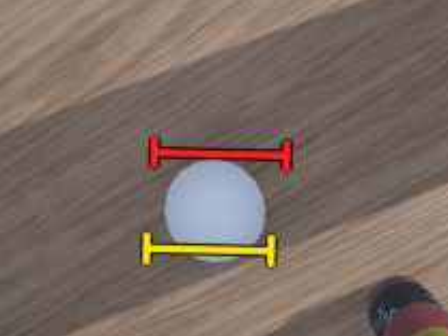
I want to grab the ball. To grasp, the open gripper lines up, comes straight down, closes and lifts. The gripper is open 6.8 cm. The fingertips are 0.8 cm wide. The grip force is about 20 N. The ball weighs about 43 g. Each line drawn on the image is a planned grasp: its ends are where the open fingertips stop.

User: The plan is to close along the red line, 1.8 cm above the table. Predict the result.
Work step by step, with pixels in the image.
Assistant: Open fingertips: [154, 152] and [286, 155]
Way in: clear.
The fingers overlap it by 1.7 cm from their tips.
They only catch its edge, so the first finger pushes it aside.
Answer: A finger catches its edge, and pushes it aside.
